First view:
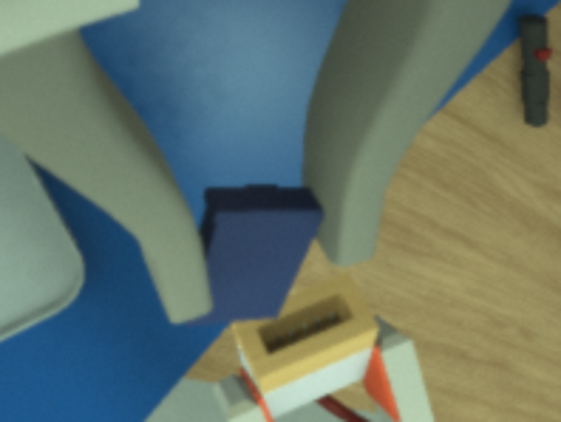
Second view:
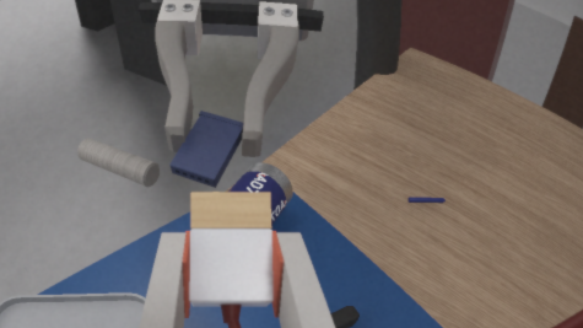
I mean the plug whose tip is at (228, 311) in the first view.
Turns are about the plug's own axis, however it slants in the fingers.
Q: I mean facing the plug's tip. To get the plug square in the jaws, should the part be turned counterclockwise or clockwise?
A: Clockwise
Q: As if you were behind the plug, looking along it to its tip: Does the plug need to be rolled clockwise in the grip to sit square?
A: No
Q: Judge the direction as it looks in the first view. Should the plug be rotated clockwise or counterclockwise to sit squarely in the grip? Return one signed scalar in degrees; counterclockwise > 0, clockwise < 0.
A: 3
